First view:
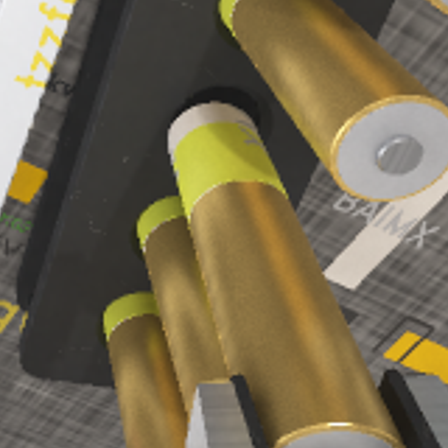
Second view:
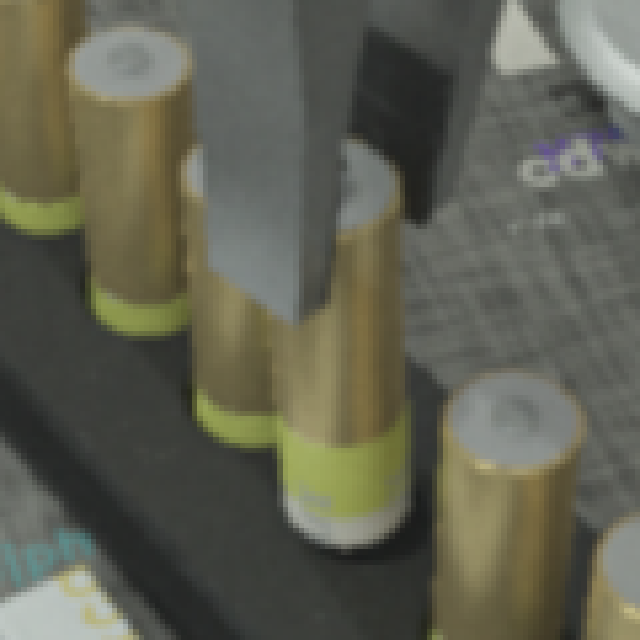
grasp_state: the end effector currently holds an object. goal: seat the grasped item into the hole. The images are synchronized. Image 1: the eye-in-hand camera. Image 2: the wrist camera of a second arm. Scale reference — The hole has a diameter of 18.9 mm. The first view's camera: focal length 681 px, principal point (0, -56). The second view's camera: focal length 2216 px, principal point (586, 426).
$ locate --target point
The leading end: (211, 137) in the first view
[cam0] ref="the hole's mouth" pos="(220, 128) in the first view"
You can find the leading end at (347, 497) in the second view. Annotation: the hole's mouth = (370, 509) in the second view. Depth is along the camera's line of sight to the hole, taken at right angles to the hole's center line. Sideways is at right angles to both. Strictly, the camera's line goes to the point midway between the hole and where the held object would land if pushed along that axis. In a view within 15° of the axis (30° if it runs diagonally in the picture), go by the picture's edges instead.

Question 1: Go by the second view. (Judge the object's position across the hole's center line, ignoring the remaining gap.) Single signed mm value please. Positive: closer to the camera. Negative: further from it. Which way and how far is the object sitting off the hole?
2
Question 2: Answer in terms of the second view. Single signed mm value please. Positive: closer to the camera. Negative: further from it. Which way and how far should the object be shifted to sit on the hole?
-2
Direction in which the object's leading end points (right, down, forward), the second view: [-0.05, 0.63, 0.77]
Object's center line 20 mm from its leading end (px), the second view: (342, 411)
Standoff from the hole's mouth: 5 mm
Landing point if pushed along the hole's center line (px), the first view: (204, 123)
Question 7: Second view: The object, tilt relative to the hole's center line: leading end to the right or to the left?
Right
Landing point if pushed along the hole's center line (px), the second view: (347, 519)
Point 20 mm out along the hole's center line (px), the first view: (254, 192)
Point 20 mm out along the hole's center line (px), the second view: (372, 418)
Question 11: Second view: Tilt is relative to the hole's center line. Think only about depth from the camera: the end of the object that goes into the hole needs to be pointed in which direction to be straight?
Toward the camera
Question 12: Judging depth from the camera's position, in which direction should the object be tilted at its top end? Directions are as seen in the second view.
Away from the camera's position
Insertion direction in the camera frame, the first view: [-0.02, -0.36, 0.93]
